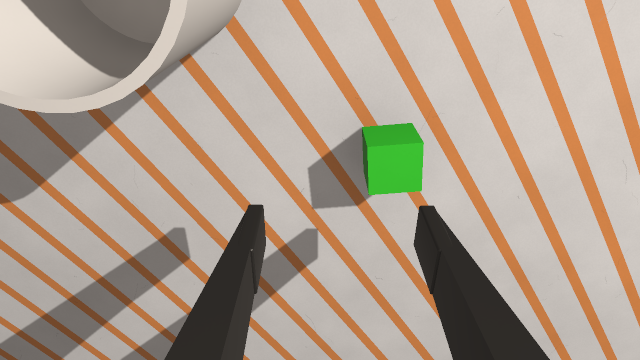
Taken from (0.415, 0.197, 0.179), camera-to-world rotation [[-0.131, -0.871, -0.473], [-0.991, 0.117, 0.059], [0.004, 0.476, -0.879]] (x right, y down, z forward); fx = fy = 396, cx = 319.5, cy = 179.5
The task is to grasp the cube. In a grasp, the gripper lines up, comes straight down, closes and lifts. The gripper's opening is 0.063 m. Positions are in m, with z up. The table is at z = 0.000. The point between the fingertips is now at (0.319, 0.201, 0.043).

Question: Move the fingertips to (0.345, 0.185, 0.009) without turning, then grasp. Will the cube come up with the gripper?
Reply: Yes

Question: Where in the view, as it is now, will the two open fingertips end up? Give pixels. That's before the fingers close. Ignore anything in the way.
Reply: (295, 131) and (432, 132)
